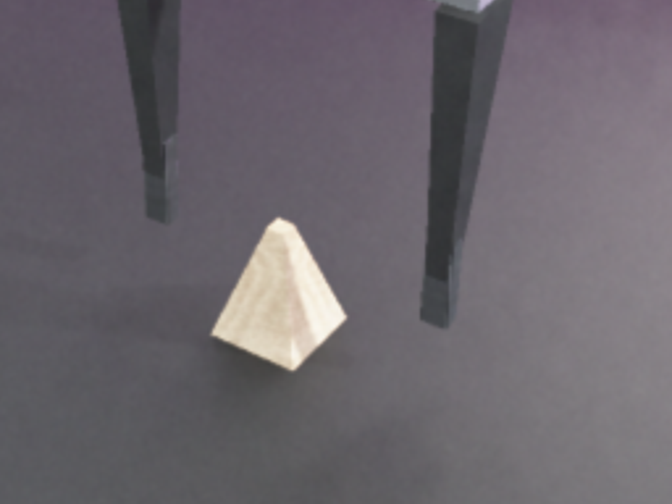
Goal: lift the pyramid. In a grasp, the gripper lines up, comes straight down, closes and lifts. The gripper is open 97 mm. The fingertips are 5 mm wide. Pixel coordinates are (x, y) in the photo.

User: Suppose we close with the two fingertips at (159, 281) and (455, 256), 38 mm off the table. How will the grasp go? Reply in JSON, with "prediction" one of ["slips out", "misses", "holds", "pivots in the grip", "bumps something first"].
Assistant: {"prediction": "misses"}
